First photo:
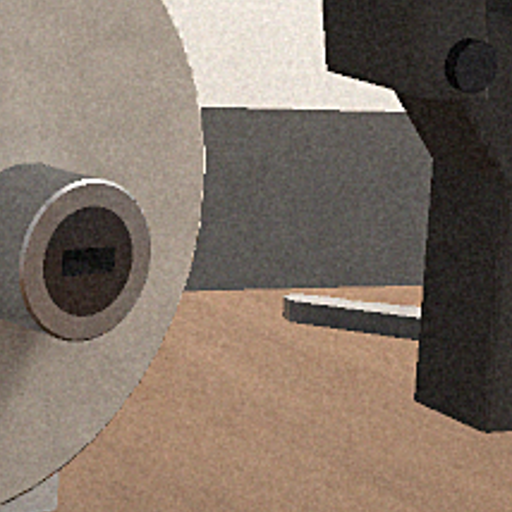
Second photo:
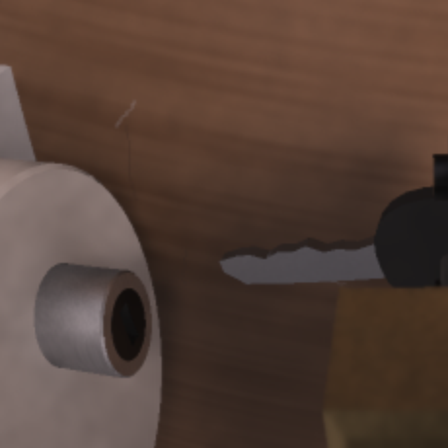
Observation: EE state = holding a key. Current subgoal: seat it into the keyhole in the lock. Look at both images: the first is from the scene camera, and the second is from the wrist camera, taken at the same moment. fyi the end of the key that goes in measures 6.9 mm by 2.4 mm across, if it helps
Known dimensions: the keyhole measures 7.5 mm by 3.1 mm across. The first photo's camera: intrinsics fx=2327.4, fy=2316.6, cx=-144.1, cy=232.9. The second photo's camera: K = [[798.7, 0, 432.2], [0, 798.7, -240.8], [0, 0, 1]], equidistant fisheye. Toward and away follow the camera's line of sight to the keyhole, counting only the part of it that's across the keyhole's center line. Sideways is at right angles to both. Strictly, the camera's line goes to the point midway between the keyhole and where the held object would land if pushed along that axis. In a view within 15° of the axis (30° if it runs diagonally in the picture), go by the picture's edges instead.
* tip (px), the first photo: x=289, y=305
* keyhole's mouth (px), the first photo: x=88, y=261
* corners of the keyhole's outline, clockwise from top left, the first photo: x=62, y=250, x=115, y=246, x=113, y=272, x=61, y=276
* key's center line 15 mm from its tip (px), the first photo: x=399, y=320
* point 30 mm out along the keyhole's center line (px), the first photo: x=267, y=314
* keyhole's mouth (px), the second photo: x=128, y=324
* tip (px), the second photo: x=224, y=262
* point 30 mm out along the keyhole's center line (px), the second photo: x=307, y=336
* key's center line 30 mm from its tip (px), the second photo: x=416, y=251
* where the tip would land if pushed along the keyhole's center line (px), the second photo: x=112, y=254
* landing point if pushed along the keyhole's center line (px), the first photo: x=177, y=273

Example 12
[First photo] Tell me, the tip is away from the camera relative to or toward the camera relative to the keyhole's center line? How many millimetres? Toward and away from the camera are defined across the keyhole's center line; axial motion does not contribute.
away, 13.4 mm

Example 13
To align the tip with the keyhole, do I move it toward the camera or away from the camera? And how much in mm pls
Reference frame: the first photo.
toward, 13.4 mm

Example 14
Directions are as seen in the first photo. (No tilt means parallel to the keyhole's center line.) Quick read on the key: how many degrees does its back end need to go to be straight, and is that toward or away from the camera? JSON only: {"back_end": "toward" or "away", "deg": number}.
{"back_end": "toward", "deg": 5}

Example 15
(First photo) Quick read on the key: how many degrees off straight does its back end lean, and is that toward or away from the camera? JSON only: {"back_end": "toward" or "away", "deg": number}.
{"back_end": "away", "deg": 5}

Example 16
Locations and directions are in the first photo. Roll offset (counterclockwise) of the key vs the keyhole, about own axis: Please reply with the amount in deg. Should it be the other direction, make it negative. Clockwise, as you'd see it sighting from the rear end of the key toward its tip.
0

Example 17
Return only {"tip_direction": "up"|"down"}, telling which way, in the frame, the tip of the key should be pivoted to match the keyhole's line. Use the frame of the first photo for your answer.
{"tip_direction": "up"}

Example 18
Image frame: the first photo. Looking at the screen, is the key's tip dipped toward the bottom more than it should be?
Yes
